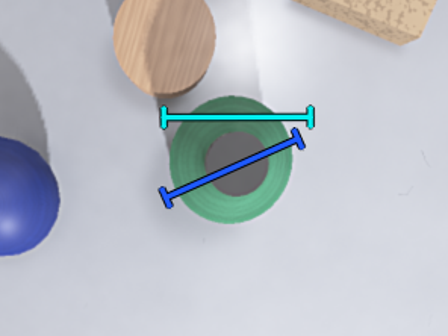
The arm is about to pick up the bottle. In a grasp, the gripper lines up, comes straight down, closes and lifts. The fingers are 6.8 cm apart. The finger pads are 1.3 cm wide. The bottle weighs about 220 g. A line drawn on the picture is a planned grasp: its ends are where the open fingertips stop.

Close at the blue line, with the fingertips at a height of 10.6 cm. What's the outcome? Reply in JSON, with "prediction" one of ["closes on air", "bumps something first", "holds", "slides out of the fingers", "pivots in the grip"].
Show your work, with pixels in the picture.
Open fingertips: (165, 197) and (298, 138)
Way in: clear.
The fingers overlap it by 2.0 cm from their tips.
Width at the pads: 2.8 cm
Once gripped, the pads press on it head-on.
Weight: about 220 g
Center of mass: (225, 159), 0.2 cm horizontally from the middle of where it's gripped
The pads can hold that.
Answer: {"prediction": "holds"}
